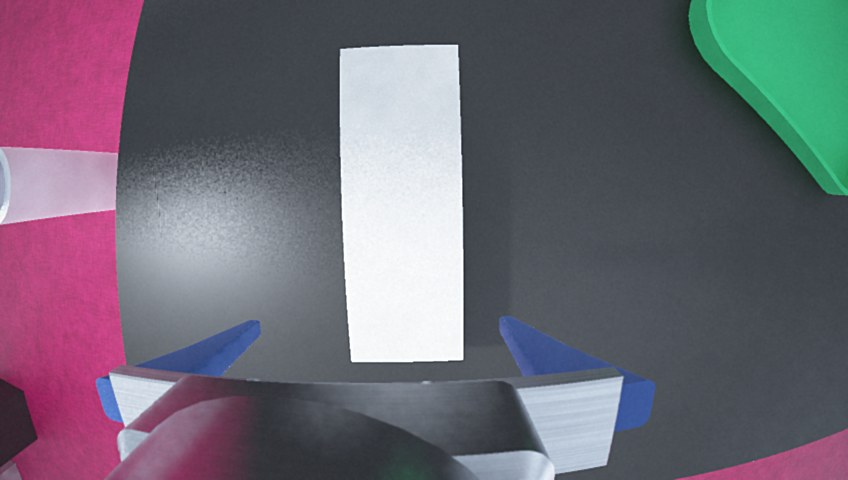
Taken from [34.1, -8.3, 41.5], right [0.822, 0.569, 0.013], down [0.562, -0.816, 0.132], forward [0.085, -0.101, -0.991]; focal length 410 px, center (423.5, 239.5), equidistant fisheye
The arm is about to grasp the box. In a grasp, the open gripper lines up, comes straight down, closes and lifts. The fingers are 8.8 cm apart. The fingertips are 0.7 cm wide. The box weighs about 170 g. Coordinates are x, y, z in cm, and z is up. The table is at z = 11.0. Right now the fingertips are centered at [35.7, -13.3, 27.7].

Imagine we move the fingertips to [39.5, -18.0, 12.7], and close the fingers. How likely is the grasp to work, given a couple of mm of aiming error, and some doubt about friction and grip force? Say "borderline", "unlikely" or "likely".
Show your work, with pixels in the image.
Open fingertips: [347, 336] and [464, 333]
Their height above the table: 1.7 cm
Way in: clear.
The fingers overlap it by 2.3 cm from their tips.
Width at the pads: 7.7 cm
Once gripped, the pads press on it head-on.
Weight: about 170 g
Center of mass: [403, 205], 9.7 cm horizontally from the middle of where it's gripped
The pads can hold that.
Answer: likely

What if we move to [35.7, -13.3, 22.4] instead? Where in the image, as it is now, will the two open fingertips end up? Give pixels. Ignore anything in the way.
[299, 291] and [478, 287]

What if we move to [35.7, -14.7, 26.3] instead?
[258, 341] and [470, 340]

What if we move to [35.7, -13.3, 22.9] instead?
[296, 294] and [479, 290]

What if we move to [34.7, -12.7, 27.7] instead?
[247, 301] and [488, 297]

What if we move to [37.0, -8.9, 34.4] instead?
[297, 310] and [716, 287]

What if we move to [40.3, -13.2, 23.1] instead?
[377, 347] and [555, 339]

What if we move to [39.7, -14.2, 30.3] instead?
[326, 442] and [588, 427]

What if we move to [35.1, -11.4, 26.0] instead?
[286, 268] and [509, 262]
